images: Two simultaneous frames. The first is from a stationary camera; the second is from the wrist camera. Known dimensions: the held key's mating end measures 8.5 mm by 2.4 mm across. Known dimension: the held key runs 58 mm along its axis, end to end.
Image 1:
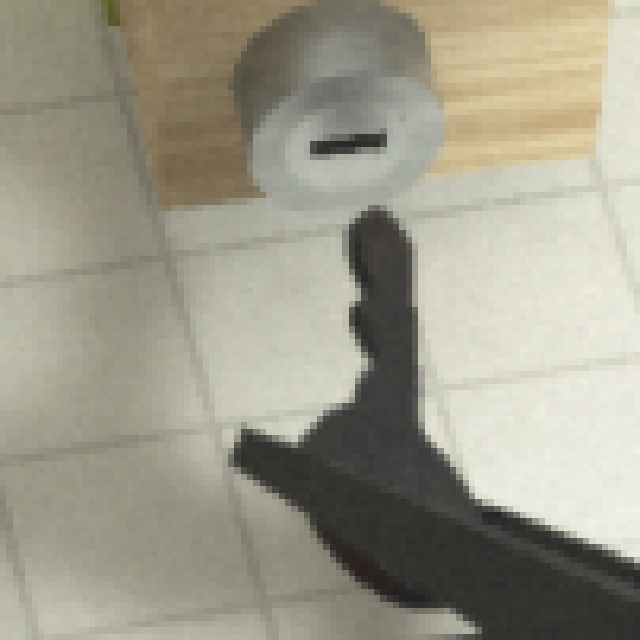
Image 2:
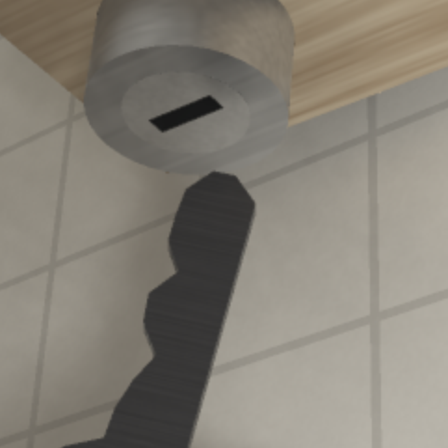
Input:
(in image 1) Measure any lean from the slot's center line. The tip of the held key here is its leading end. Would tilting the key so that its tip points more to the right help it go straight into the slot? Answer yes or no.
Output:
no
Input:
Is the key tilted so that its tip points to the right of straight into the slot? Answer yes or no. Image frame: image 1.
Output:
yes
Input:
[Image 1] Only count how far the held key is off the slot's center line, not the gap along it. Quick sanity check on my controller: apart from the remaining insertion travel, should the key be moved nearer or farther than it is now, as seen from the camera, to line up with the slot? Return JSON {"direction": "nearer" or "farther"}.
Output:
{"direction": "nearer"}
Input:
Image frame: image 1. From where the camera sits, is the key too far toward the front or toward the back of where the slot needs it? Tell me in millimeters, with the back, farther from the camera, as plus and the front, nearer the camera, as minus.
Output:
+5.3 mm
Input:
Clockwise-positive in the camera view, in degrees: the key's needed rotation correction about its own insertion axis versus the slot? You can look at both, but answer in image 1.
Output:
-36.7°
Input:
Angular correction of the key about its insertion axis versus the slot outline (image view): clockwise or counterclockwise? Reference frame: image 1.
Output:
counterclockwise
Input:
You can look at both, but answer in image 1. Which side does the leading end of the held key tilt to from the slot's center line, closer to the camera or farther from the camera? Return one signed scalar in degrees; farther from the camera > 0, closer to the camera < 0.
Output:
5.7
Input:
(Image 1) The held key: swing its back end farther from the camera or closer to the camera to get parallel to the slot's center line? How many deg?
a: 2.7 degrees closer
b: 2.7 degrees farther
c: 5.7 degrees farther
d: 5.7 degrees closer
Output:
c
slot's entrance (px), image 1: (347, 144)
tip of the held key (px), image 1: (377, 215)
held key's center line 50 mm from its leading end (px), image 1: (392, 537)
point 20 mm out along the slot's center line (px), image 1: (379, 275)
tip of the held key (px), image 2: (224, 179)
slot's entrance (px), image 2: (185, 113)
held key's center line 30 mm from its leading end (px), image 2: (153, 420)
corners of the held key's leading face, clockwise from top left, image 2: (213, 170), (235, 175), (235, 187), (213, 182)
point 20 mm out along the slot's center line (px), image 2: (167, 265)
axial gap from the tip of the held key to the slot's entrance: 6.7 mm
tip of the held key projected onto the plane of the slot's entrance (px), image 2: (229, 130)
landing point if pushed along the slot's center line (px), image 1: (366, 172)
